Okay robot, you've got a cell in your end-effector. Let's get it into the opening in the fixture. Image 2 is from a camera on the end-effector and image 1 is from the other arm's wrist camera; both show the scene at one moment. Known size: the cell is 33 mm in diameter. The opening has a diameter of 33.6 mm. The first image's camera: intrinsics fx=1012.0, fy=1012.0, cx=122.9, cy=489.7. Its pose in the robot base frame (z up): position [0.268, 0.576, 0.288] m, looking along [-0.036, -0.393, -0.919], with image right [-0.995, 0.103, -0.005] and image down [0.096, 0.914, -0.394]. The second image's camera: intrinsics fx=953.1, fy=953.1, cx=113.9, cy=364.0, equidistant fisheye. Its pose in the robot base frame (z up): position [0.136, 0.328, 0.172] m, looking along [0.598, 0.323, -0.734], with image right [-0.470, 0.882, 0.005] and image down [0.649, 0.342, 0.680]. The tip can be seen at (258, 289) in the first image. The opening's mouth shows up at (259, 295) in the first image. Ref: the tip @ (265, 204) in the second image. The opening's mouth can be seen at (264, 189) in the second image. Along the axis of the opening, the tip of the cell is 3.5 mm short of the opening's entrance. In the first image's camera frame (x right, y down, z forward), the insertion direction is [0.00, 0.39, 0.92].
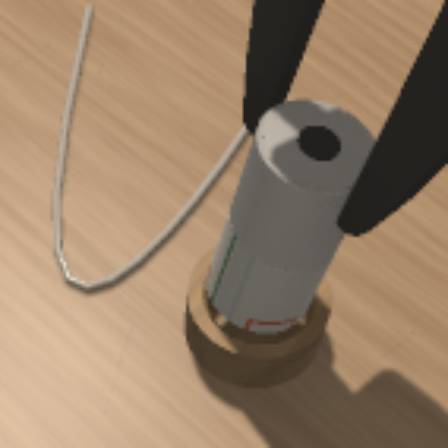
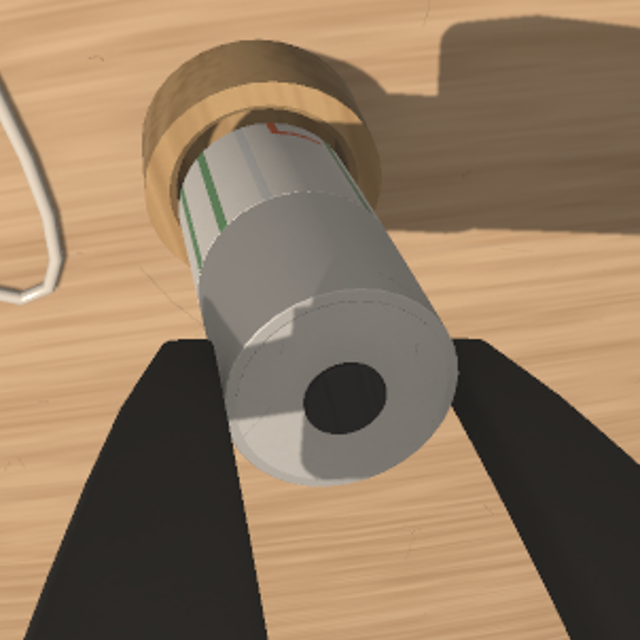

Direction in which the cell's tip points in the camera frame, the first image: [-0.14, 0.44, 0.89]
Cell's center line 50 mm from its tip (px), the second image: (326, 351)
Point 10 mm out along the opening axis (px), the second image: (271, 218)
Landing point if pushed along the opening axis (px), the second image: (263, 194)
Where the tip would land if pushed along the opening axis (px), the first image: (256, 296)

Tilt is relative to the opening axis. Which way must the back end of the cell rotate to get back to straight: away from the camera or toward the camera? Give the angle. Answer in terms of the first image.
Toward the camera, 5°

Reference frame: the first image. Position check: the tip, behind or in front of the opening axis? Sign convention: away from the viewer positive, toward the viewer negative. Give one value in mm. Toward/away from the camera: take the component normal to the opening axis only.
-0.7

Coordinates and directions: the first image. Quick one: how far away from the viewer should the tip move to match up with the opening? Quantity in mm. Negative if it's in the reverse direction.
0.7

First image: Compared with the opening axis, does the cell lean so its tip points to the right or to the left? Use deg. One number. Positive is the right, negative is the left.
-7

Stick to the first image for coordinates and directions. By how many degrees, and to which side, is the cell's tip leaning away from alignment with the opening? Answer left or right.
7 degrees, left

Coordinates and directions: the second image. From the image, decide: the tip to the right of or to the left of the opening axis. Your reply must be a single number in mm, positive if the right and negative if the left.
-0.5
